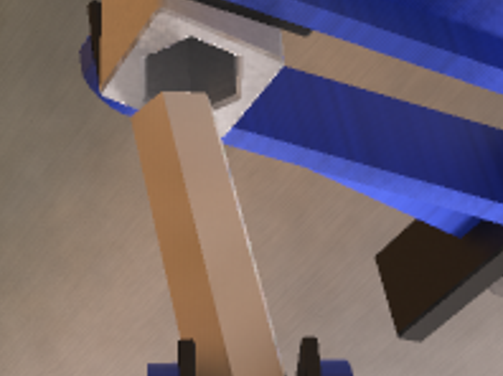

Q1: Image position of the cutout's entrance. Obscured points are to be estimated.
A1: (191, 79)
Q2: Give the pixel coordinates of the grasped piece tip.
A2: (173, 116)
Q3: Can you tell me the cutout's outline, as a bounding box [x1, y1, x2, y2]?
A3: [144, 41, 237, 114]
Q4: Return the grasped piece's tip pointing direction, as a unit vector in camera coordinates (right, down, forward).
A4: [-0.20, -0.82, 0.54]
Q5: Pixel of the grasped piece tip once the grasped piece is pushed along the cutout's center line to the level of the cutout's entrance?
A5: (172, 100)
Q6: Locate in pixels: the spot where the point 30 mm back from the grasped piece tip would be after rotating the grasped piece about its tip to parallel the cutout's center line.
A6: (178, 327)
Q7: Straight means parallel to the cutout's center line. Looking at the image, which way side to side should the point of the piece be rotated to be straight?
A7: Right
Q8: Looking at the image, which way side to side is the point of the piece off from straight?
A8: Left
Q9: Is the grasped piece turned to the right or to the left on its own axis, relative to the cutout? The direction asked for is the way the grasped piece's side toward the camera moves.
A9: left
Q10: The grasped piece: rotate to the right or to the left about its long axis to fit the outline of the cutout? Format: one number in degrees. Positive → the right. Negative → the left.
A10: 14
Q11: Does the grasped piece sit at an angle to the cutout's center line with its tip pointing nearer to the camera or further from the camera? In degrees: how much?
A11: nearer, 6 degrees
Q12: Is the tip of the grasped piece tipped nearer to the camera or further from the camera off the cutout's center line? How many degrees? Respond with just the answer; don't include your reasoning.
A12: nearer, 6 degrees
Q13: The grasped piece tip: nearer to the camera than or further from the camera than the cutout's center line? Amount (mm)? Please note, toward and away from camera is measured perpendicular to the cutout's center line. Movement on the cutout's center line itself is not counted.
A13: further, 3 mm
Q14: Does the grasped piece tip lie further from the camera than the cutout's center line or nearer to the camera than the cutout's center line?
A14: further
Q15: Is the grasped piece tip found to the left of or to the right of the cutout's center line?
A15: left
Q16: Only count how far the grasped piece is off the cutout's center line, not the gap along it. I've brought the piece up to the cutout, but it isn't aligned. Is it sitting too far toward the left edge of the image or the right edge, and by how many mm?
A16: The left edge, 2 mm
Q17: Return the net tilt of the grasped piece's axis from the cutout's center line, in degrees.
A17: 11 degrees
